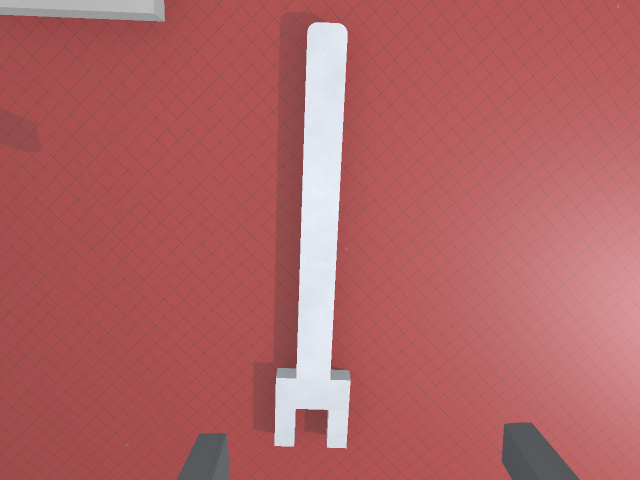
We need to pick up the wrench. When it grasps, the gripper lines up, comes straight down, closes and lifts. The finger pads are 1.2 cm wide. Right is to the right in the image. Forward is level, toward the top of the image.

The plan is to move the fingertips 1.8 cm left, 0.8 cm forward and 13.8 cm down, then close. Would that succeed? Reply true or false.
true

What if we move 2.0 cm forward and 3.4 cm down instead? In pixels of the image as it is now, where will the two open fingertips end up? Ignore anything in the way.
(245, 329) and (466, 321)

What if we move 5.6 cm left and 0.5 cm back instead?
(20, 467) and (292, 458)

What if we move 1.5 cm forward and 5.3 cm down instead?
(254, 319) and (448, 312)

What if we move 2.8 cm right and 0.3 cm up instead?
(334, 458) and (613, 448)

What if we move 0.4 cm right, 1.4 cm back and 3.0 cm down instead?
(260, 426) and (475, 419)

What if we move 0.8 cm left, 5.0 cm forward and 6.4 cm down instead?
(234, 221) and (426, 215)

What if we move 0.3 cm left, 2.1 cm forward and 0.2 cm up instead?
(213, 386) and (503, 376)
